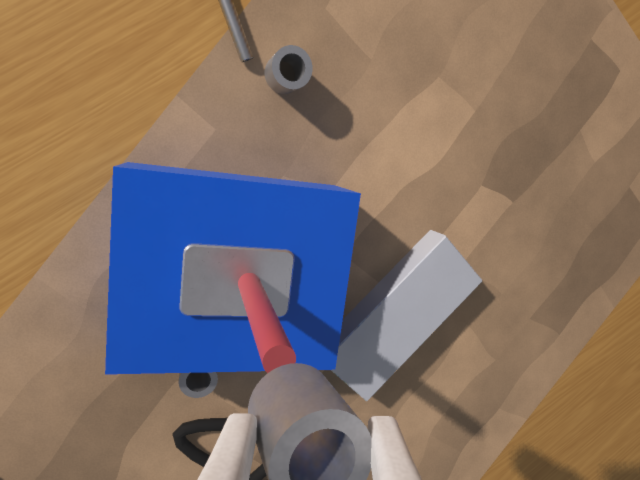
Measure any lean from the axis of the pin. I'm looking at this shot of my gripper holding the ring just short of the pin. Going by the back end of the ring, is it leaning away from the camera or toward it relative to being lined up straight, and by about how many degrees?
Toward the camera, 5.7°
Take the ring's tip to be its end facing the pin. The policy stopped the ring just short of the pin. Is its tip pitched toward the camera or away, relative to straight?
Its tip is pitched away from the camera.
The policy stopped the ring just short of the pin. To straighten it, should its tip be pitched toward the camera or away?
Its tip should be pitched toward the camera.
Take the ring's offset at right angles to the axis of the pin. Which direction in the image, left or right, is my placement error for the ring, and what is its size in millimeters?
Left, 1.2 mm
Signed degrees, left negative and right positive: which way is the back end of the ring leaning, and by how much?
+4.4°
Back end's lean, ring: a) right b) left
a
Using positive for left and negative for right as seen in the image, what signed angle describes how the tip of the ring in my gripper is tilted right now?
4.4°
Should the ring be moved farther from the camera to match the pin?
Yes
